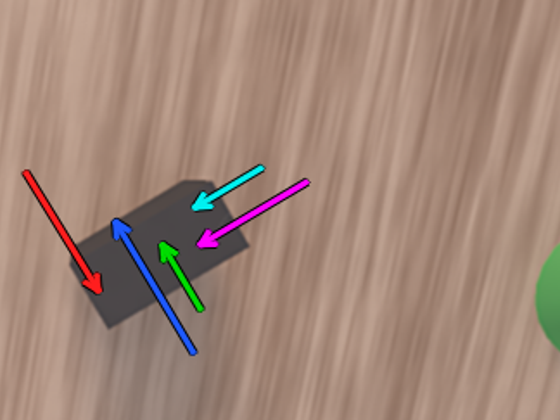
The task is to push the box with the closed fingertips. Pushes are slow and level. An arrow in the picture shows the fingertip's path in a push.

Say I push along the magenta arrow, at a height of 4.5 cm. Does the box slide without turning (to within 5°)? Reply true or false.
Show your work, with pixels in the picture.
The push goes from (306, 182) to (200, 244).
In the picture, it goes mostly left.
The center of mass is at (149, 246).
The push's line passes below the center of mass.
Pushing left, below the center of mass, turns it clockwise.
Answer: false
